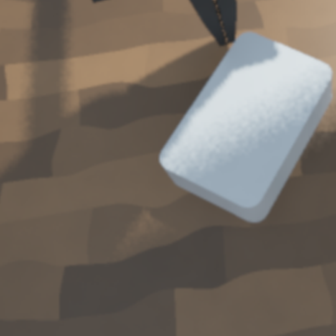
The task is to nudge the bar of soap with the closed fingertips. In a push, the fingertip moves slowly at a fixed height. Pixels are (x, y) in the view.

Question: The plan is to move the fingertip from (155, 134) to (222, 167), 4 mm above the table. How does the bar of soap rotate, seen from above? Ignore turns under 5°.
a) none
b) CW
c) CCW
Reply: c
